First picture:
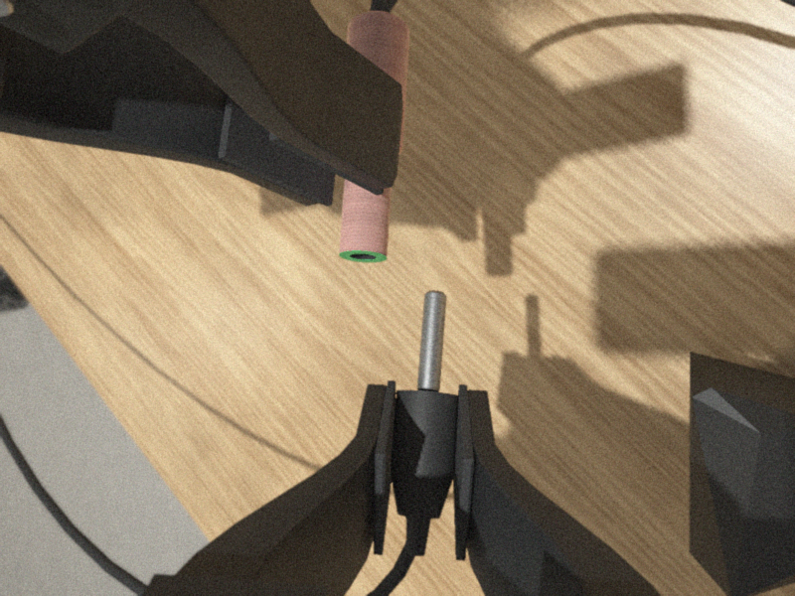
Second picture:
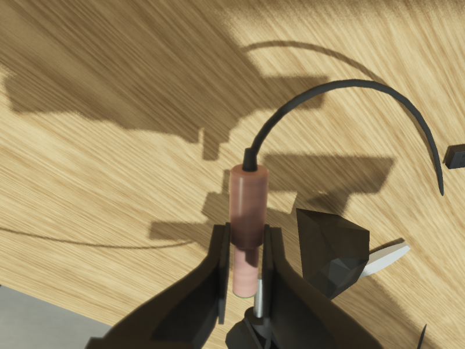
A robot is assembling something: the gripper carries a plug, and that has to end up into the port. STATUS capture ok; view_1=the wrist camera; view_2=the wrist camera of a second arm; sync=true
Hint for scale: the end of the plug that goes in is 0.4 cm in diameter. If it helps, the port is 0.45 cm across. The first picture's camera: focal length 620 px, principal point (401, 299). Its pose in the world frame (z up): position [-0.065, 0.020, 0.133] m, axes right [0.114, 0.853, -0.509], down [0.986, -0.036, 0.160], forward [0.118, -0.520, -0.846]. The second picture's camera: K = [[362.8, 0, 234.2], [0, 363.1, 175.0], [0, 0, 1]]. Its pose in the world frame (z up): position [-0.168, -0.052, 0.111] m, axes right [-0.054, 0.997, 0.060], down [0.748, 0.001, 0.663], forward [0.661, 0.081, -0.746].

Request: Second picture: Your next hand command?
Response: Tilt the plug's rear end 3 degrees to the far side, pivoting on its leading end. Shift the plug 5.3 mm left and 13.7 mm to the near side. Then push it straight in.

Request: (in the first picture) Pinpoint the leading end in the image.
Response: (435, 292)

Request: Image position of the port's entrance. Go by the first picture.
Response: (363, 256)

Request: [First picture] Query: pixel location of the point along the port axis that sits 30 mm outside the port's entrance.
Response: (350, 438)

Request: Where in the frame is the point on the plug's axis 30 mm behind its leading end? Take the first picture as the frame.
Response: (422, 465)

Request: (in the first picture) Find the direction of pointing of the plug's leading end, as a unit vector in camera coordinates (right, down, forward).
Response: [0.09, -0.97, 0.22]

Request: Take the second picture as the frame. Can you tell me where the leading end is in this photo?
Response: (260, 275)

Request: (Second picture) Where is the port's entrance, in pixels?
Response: (244, 289)

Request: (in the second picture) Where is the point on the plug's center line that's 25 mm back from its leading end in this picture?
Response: (257, 329)

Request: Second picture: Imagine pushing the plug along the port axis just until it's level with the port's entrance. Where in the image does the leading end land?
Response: (261, 265)

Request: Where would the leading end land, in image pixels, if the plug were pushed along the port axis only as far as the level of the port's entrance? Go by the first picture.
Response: (436, 270)
